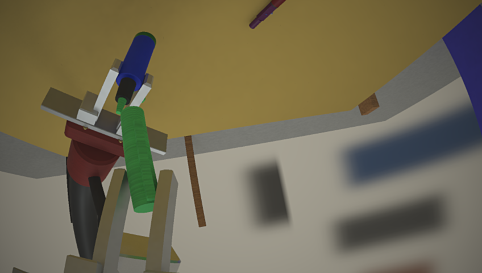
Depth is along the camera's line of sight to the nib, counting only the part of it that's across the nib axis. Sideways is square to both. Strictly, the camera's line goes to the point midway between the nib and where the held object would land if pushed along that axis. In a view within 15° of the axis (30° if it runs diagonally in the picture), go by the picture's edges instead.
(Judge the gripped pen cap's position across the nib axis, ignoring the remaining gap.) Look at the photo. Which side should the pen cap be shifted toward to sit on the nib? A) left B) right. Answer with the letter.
A
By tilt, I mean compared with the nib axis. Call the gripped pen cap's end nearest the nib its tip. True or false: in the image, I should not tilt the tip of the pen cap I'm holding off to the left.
True
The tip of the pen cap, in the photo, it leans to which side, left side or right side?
left
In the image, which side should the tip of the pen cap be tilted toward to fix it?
Right
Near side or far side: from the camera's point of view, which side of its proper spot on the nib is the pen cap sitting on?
Near side
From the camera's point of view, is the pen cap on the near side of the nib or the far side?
The near side.
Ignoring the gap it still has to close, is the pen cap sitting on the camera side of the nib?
Yes
